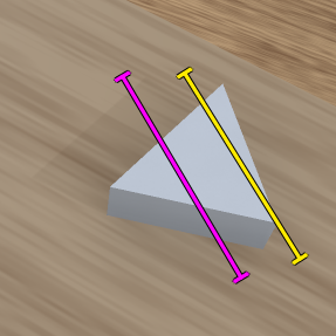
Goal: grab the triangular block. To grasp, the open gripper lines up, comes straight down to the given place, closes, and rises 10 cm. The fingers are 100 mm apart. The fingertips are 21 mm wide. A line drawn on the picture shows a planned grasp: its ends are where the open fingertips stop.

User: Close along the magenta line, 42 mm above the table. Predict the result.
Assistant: The fingers miss it, and close on air.
